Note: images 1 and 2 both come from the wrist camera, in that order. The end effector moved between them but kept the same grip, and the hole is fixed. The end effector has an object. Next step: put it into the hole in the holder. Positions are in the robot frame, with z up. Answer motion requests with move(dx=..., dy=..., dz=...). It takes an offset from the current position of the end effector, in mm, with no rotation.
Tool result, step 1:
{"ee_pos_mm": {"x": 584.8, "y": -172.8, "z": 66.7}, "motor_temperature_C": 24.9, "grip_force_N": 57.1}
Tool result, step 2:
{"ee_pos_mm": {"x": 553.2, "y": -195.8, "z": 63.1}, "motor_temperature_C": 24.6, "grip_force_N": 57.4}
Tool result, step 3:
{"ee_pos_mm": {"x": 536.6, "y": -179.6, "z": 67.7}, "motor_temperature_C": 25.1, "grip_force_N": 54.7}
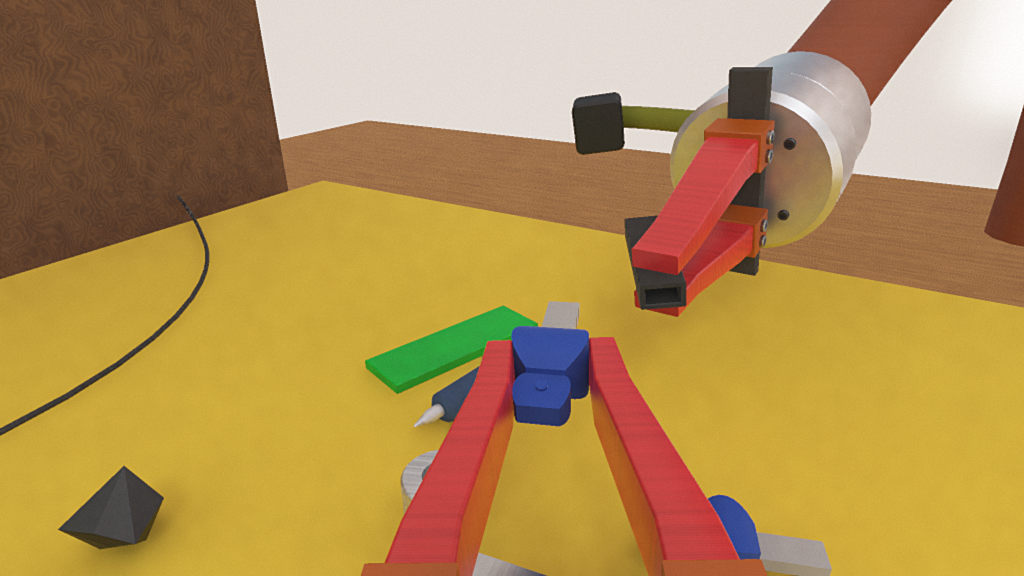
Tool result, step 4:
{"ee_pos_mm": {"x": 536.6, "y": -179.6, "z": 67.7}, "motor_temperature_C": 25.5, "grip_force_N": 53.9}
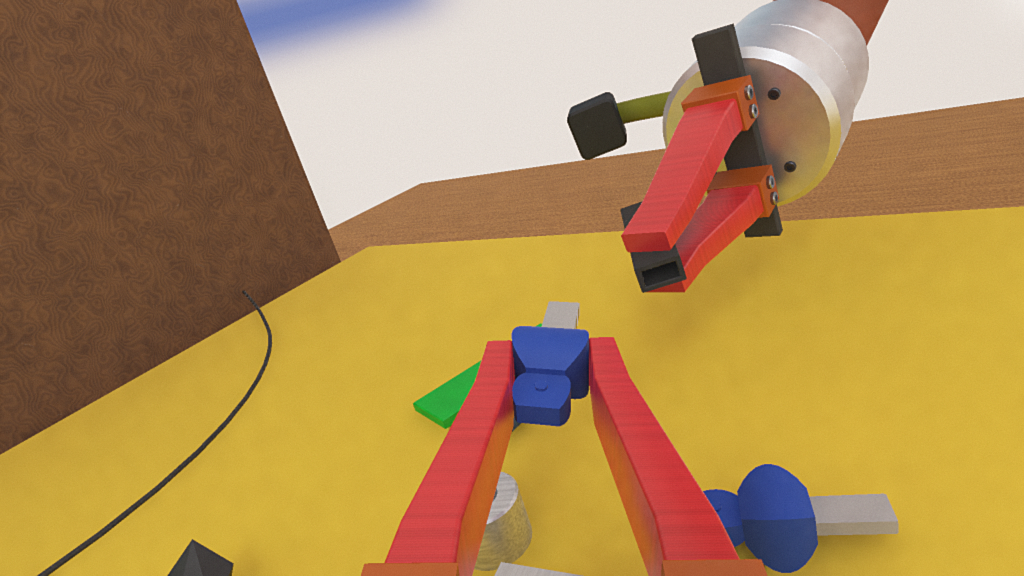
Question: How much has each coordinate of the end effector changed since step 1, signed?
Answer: {"x": -48.2, "y": -6.8, "z": 1.0}
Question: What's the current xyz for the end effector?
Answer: {"x": 536.6, "y": -179.6, "z": 67.7}
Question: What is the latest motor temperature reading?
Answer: 25.5 C
